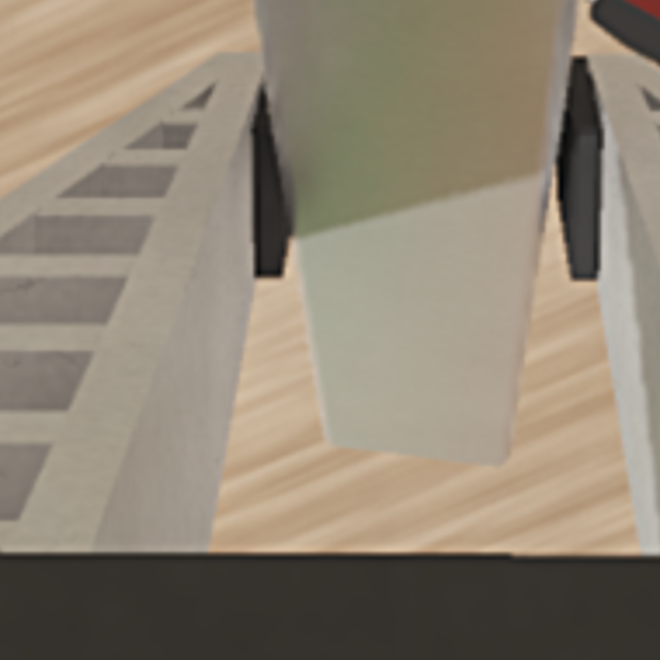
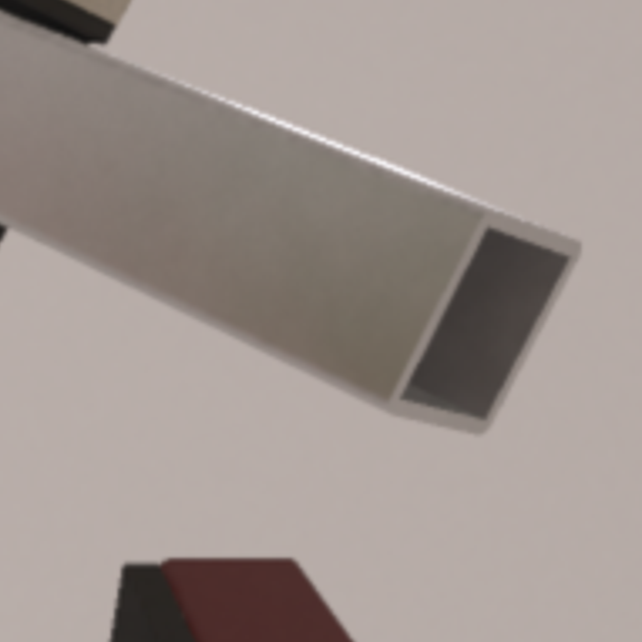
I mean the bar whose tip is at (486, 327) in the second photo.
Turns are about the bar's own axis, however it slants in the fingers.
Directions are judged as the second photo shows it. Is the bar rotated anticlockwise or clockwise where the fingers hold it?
anticlockwise
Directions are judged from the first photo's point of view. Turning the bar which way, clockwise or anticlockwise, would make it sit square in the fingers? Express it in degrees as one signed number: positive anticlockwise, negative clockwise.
+7
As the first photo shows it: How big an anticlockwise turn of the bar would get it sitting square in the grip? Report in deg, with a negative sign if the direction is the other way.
+7
